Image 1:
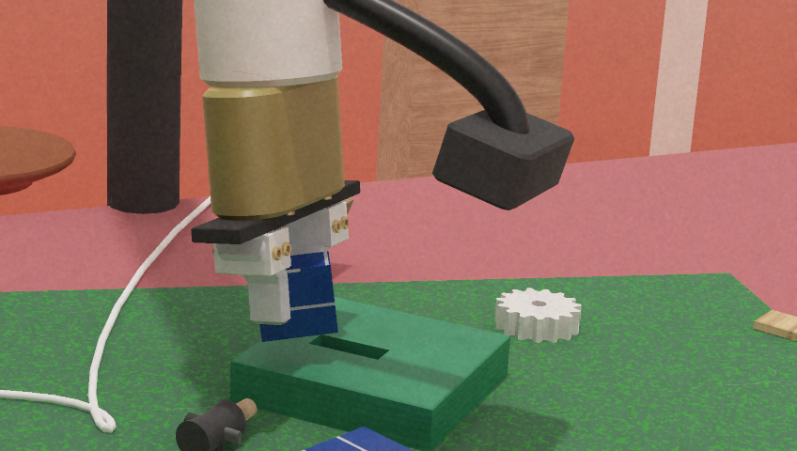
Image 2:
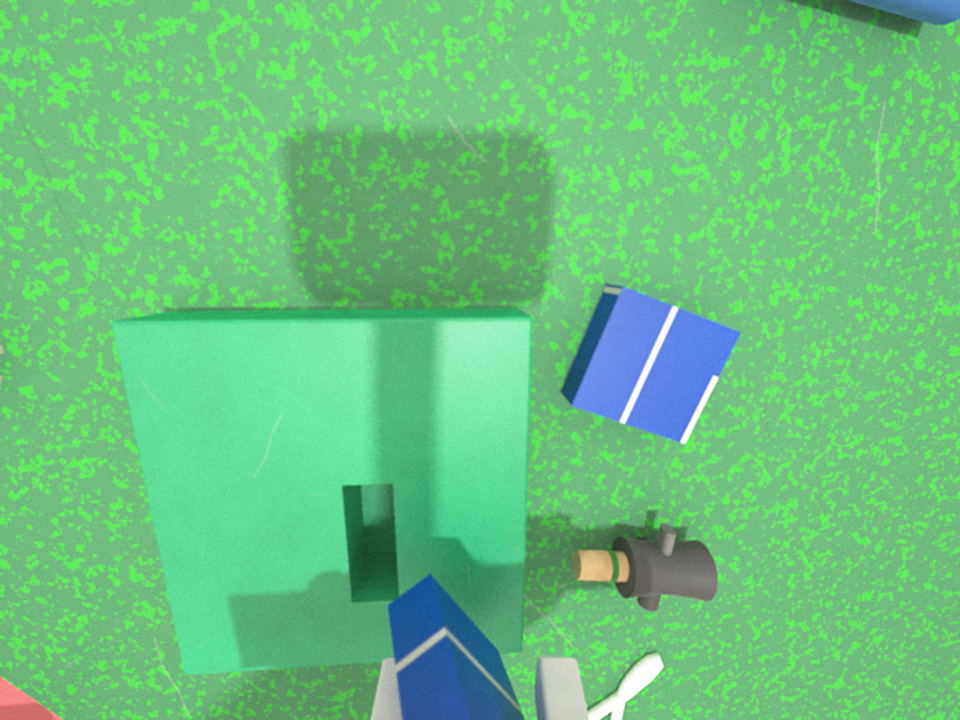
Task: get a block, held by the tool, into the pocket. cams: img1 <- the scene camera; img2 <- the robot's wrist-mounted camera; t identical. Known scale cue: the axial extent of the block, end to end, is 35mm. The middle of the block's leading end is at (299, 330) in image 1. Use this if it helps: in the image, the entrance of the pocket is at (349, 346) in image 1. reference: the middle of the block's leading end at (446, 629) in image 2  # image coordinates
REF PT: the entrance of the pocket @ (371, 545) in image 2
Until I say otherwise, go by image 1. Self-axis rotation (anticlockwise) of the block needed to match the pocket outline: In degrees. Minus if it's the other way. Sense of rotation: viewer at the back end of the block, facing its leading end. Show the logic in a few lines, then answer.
Across its leading end, its midline runs from (261, 334) to (337, 325)
Matched to the pocket, that would run from (266, 323) to (333, 336)
So it's rolled about 31° anticlockwise
=> -31
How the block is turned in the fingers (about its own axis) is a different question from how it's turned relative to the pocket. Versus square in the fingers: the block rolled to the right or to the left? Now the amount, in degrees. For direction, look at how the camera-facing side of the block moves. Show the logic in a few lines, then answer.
Across its leading end, its midline runs from (261, 334) to (337, 325)
Square in the fingers, that would run from (265, 323) to (333, 336)
So it's rolled about 30° to the right
=> right, 30°
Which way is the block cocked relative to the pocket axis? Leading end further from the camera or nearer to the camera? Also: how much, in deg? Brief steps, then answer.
If it were straight, the block would be seen about 67° from end-on
It's seen about 56° from end-on
Its back end leans 67 - 56 = 11° nearer to the camera, so its leading end points further from the camera
=> further, 11°
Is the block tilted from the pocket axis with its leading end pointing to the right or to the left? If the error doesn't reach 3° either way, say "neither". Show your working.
Leading end at (299, 330)
30 mm back along its center line: (291, 271)
If it were straight, that would be at (301, 265)
The difference has a component of 9.4 px to the left
At about 2.36 px/mm, that's 9.4 / 2.36 = 4.0 mm
Its back end leans asin(4.0 / 30) = 8° that way, so its leading end points to the right
=> right
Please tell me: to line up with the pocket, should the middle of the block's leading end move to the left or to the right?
right
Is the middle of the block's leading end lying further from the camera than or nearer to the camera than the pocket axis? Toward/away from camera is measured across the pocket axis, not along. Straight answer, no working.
nearer
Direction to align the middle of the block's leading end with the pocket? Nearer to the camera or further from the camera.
further
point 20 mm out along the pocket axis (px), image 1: (351, 304)
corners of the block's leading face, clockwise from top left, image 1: (261, 327), (336, 318), (338, 332), (262, 342)
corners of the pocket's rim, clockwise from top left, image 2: (341, 485), (393, 483), (399, 600), (351, 602)
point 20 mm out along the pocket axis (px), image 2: (353, 610)
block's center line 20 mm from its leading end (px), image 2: (471, 718)
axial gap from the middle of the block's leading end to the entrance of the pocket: 11.2 mm
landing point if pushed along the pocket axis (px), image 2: (447, 592)
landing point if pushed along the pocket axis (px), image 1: (298, 353)
